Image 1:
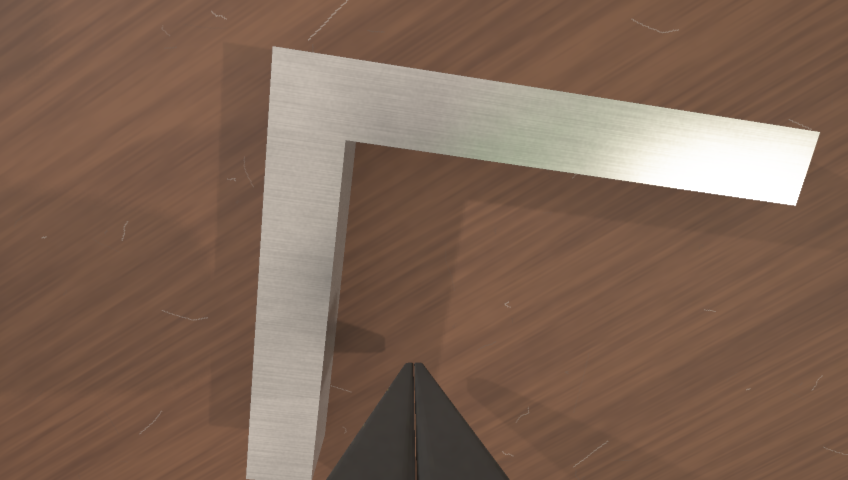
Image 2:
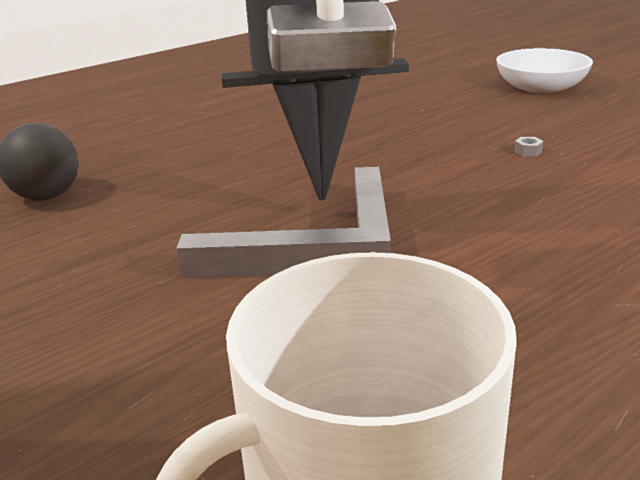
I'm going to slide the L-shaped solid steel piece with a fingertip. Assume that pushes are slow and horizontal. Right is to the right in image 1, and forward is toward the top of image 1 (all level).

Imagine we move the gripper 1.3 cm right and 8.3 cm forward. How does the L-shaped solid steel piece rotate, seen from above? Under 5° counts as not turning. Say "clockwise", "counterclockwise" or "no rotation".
no rotation

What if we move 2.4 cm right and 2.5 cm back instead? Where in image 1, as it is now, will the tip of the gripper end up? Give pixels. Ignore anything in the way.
[493, 443]

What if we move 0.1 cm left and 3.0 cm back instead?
[411, 460]

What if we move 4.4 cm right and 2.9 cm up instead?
[613, 434]
